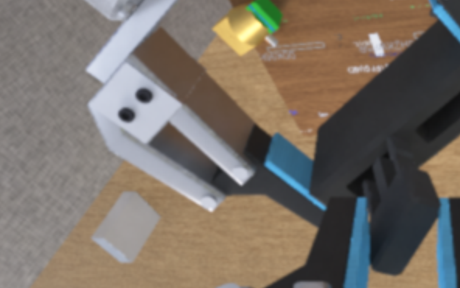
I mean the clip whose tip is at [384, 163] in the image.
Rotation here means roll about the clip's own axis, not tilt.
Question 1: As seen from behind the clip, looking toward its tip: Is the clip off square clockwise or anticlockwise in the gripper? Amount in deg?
clockwise, 28 degrees
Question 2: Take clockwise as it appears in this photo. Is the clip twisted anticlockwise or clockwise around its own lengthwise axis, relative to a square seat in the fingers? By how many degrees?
clockwise, 28 degrees
